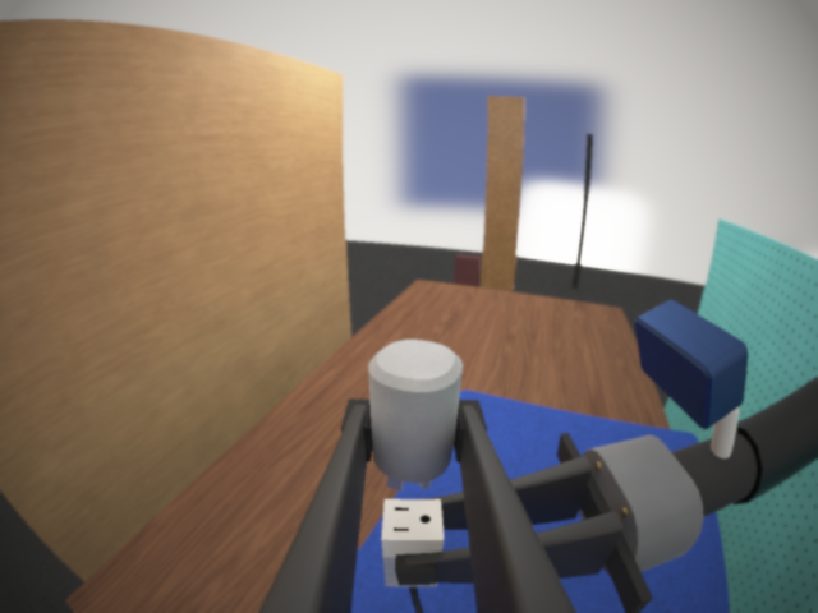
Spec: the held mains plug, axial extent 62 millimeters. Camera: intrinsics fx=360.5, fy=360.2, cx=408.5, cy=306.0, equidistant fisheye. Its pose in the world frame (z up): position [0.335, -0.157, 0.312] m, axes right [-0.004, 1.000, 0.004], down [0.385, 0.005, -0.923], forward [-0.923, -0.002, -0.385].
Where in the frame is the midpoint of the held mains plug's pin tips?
(411,481)

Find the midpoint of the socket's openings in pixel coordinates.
(412,519)

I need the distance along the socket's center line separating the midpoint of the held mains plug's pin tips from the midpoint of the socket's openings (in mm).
24.7

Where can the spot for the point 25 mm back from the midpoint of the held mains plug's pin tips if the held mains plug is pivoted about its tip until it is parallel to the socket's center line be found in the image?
(412,438)

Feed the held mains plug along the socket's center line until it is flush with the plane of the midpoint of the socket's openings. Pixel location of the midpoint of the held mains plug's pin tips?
(411,515)

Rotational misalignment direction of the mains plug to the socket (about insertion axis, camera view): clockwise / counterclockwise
clockwise

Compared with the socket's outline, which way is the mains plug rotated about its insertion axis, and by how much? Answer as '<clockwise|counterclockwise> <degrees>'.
clockwise 21

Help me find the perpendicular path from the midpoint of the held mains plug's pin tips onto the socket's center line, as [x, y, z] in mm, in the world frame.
[2.0, 0.7, 0.1]

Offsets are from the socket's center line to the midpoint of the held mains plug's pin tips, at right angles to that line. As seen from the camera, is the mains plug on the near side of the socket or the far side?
far

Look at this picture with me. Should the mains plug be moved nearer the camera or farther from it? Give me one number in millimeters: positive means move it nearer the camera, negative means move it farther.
+2.0 mm

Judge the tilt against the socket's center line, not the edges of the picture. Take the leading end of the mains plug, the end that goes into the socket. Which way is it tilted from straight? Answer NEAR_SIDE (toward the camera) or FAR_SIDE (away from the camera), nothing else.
FAR_SIDE

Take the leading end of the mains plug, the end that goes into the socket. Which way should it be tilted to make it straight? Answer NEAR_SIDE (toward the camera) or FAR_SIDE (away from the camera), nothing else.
NEAR_SIDE

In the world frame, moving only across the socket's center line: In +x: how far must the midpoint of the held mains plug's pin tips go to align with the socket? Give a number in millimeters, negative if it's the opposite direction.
2.0

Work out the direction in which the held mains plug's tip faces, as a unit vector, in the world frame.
[0.01, -0.01, -1.00]
